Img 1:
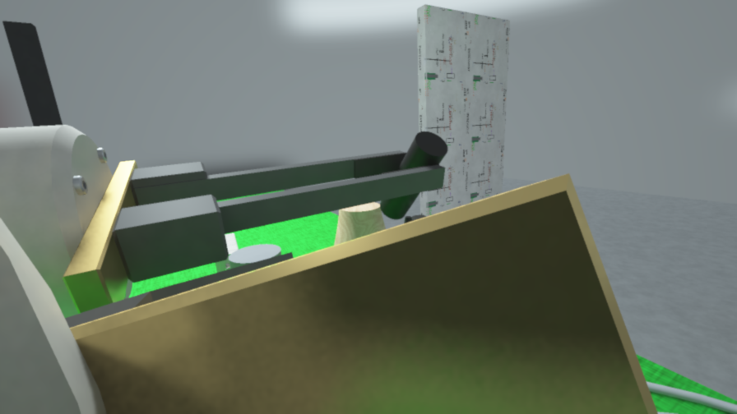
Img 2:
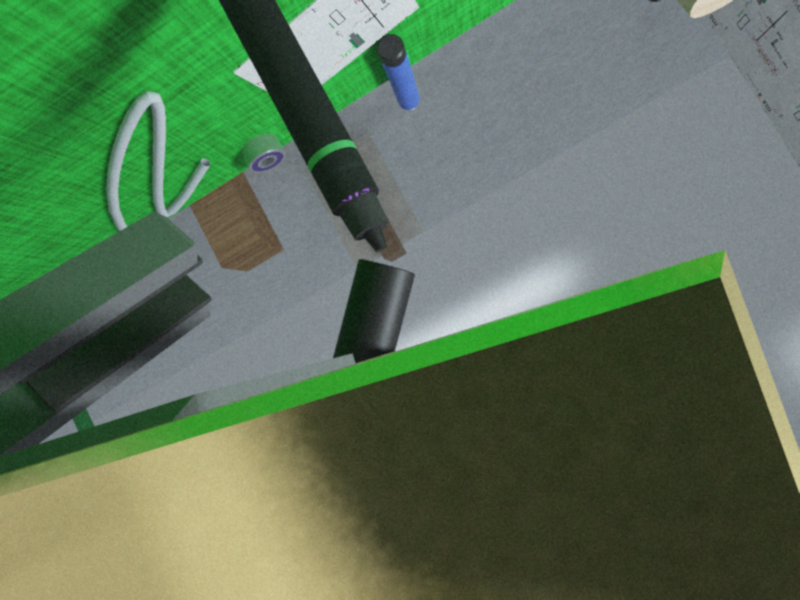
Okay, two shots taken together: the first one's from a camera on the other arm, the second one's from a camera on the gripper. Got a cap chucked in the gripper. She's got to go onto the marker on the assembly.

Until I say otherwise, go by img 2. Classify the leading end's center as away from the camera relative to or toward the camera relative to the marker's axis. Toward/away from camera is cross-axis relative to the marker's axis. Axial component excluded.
toward
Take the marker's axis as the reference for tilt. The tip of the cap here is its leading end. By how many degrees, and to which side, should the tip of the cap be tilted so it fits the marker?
43° to the left
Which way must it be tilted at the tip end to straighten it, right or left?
left
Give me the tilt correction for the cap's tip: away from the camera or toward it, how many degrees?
Away from the camera, 5°
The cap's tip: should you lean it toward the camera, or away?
away
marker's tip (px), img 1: (408, 216)
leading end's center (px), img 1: (392, 208)
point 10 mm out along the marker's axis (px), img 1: (407, 201)
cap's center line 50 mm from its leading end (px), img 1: (429, 147)
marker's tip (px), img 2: (381, 249)
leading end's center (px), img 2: (387, 266)
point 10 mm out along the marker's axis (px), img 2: (397, 277)
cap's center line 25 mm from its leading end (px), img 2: (364, 351)
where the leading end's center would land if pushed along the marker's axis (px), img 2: (375, 244)
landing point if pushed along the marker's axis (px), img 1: (393, 219)
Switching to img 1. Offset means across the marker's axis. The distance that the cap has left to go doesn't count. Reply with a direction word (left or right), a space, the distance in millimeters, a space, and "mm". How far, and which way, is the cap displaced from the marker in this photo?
left 9.1 mm
